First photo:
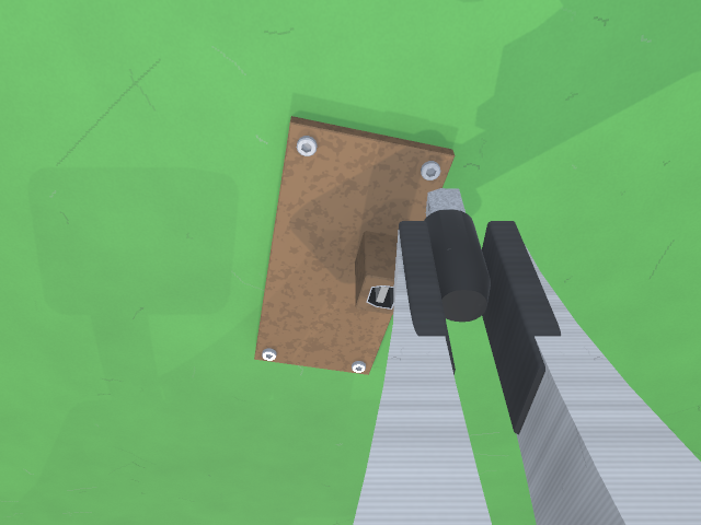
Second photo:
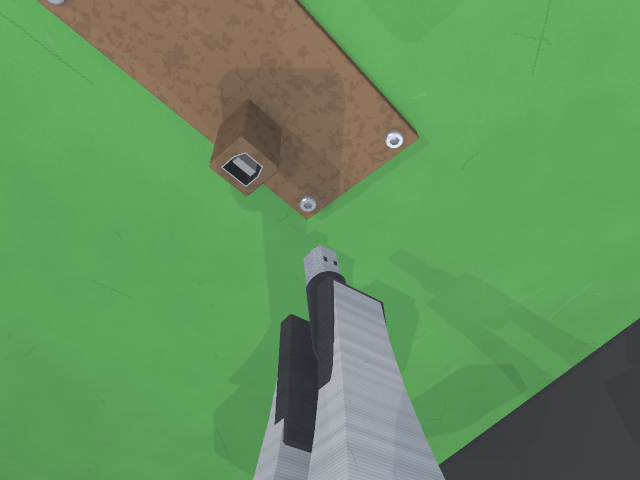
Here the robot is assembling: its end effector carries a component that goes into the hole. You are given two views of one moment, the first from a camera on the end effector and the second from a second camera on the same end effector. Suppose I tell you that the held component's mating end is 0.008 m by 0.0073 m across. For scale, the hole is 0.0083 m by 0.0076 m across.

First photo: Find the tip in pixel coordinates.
[441, 202]
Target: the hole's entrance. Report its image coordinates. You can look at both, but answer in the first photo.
[382, 296]
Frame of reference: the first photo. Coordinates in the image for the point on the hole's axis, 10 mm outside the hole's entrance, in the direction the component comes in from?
[384, 321]
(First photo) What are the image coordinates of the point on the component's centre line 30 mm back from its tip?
[457, 277]
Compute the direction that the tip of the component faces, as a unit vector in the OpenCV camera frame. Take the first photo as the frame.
[0.05, -0.58, 0.81]
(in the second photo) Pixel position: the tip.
[320, 255]
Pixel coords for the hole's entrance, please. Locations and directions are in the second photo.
[243, 168]
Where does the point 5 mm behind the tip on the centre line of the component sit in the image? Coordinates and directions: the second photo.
[322, 267]
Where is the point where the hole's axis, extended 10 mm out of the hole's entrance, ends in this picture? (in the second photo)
[240, 191]
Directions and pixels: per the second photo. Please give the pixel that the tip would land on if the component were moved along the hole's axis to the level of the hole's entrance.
[320, 250]
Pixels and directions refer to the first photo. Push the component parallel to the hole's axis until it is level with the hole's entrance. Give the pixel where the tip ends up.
[440, 197]
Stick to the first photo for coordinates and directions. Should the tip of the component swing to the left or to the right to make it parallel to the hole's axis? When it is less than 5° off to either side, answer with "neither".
neither
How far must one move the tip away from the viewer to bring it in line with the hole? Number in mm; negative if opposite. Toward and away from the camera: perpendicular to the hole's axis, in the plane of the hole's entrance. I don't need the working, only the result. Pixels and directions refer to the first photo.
30.8
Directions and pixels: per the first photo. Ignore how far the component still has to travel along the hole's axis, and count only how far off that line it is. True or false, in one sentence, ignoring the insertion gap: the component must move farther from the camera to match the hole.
True, it must move farther from the camera.
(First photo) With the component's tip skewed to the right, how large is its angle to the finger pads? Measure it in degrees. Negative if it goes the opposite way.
3
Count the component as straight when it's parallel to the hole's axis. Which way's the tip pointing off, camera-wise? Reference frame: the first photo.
Away from the camera.
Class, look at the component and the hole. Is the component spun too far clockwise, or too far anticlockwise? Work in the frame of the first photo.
anticlockwise
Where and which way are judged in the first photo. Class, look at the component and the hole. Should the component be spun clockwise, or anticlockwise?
clockwise
